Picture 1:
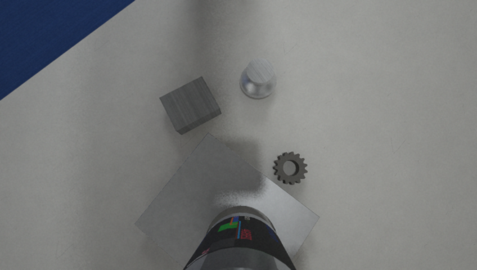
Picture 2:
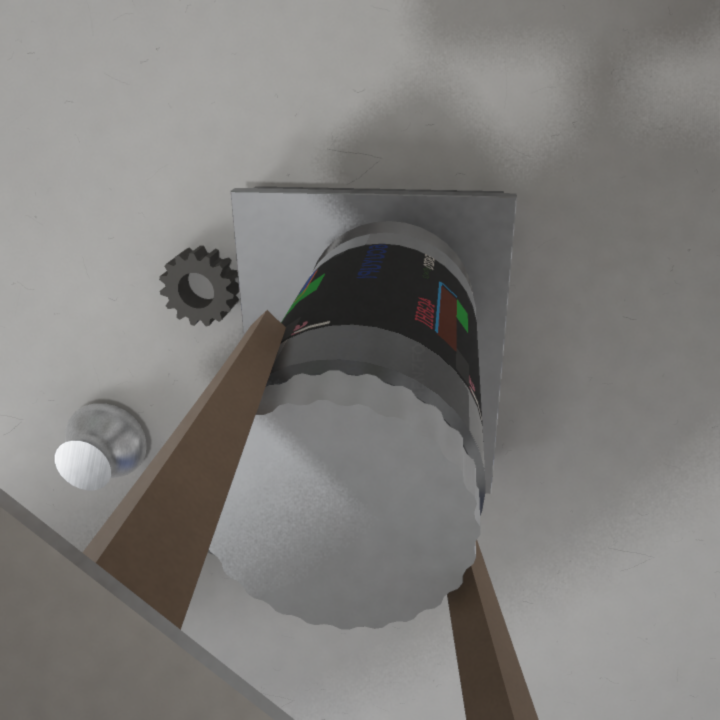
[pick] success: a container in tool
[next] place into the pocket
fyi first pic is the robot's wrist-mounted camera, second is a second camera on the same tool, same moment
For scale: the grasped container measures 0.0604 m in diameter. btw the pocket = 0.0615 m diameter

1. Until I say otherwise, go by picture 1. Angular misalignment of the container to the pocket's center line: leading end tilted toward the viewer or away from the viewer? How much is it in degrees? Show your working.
If it were straight, the container would be seen about 19° from end-on
It's seen about 19° from end-on
Its back end leans 19 - 19 = 0°
Answer: 0°
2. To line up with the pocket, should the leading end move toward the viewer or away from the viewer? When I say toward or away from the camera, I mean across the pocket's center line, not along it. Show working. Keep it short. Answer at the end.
Picture 1: leading end at (242,254), pocket at (241,244)
Picture 2: leading end at (387,316), pocket at (389,303)
Let g be the gap along the axis, d the offset away from picture 1's camera, and s the offset to the right in picture 1
s ≈ 0.4 mm
In picture 1 it looks 6.9 mm out along the axis: 0.29 g + 0.96 d = 6.9
In picture 2 it looks 4.5 mm out along the axis: 0.36 g - 0.75 d - 0.55 s = 4.5
Solving: g = 17.2 mm, d = 2.0 mm
Answer: toward
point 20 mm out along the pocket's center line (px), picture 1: (241,253)
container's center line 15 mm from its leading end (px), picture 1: (241,263)
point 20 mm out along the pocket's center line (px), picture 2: (383,323)
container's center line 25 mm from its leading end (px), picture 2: (380,346)
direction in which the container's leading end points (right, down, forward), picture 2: [0.13, -0.43, 0.89]
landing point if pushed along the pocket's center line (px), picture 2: (392,299)
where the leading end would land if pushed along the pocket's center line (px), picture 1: (241,247)
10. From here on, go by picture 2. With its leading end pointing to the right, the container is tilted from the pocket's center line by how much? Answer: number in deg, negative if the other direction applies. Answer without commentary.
-1
